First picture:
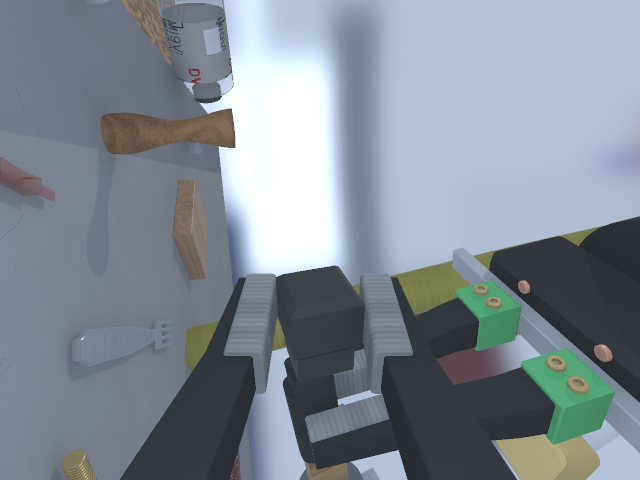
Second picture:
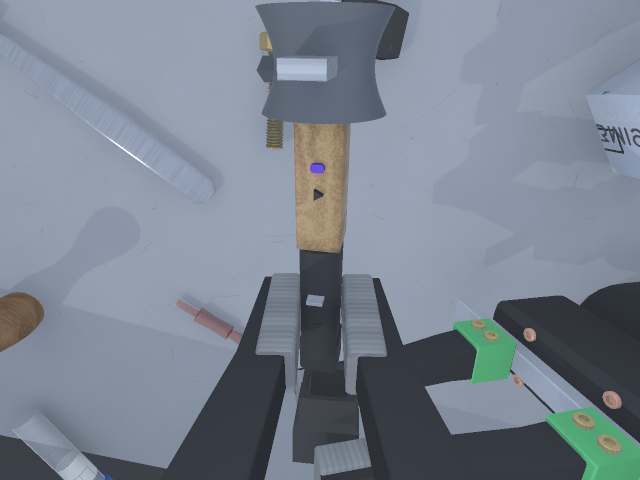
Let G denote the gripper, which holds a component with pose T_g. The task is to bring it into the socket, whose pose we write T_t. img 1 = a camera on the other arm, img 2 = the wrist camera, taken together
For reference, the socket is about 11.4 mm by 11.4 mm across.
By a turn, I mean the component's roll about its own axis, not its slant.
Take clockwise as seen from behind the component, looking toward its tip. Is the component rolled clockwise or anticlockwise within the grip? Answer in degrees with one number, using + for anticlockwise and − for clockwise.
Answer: -10

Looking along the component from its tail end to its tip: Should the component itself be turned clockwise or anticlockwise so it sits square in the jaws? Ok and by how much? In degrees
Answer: 10° anticlockwise

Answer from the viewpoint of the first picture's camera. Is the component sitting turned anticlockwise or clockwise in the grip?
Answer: Anticlockwise

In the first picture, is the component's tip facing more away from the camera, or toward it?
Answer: Toward
